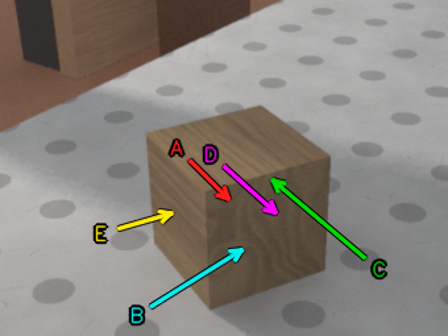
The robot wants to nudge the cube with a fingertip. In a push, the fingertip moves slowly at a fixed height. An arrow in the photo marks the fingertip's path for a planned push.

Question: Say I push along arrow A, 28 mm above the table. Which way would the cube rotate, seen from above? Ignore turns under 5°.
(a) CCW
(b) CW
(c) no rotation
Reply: c
